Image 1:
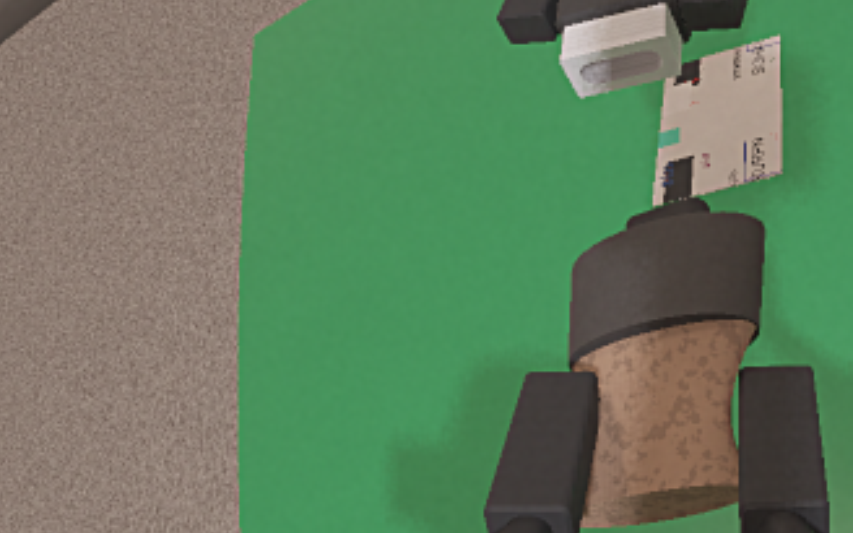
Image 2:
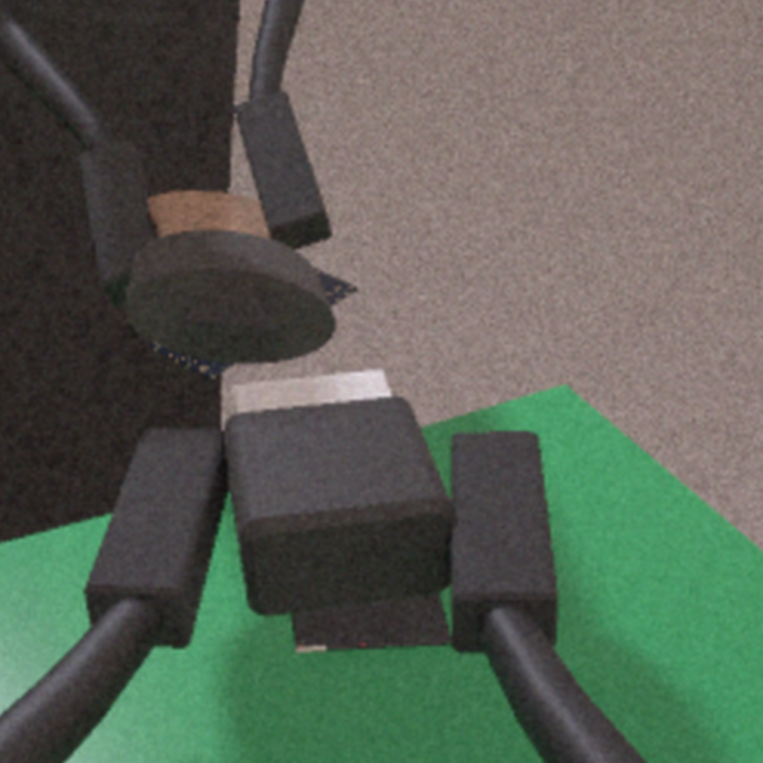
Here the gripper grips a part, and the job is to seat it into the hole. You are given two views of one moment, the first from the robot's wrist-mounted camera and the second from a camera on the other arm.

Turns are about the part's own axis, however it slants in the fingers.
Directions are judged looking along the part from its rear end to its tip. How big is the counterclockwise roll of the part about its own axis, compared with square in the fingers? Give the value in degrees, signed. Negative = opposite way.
25.7
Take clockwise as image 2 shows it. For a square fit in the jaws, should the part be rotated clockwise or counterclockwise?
Counterclockwise
